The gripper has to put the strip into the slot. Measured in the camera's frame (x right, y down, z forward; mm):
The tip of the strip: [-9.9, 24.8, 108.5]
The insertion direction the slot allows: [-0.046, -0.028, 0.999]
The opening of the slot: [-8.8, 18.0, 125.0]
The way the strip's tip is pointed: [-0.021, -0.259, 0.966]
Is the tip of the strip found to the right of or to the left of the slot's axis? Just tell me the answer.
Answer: left
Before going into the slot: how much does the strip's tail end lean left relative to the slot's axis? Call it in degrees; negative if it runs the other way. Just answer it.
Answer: +1
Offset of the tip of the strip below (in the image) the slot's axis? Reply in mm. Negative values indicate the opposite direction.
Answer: +6
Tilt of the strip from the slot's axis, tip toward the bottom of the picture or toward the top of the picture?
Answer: up
